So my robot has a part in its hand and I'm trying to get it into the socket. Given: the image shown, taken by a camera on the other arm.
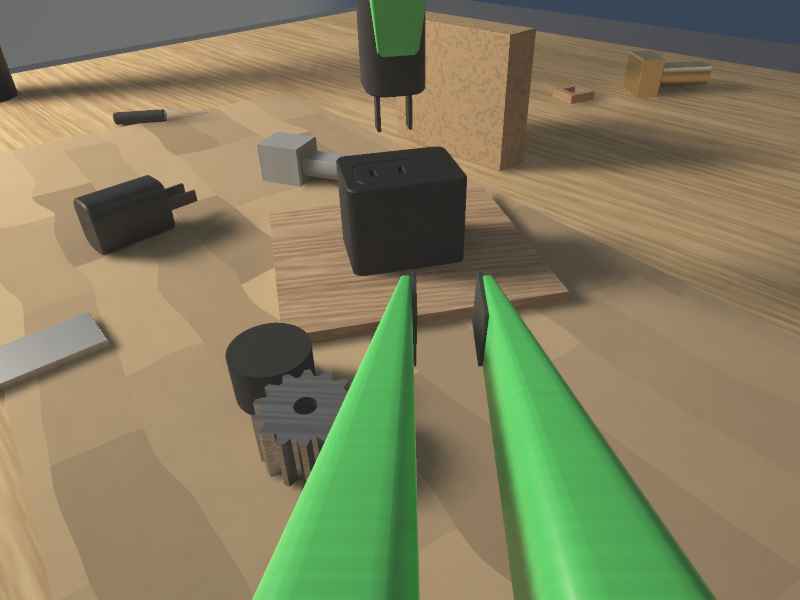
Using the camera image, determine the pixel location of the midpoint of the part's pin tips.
(393, 128)

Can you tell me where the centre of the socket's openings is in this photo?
(386, 171)

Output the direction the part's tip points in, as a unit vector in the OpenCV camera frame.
[0.02, 0.82, 0.58]

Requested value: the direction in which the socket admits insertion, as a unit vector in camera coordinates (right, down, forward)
[0.02, 0.82, 0.58]

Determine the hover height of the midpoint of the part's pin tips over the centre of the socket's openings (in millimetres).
21.3 mm

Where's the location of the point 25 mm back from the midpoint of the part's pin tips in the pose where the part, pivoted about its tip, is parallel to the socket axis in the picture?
(391, 64)

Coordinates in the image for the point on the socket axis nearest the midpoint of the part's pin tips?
(384, 122)

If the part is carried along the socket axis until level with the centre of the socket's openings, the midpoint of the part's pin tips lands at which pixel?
(395, 178)

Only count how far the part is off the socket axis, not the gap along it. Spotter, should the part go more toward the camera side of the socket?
No

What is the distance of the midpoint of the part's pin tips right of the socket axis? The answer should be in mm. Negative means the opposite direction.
3.6

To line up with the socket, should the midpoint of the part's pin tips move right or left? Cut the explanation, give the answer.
left

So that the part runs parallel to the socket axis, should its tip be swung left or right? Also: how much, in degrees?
0°

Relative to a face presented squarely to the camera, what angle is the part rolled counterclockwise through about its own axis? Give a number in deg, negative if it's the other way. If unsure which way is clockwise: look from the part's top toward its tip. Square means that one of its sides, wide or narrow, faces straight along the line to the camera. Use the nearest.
10
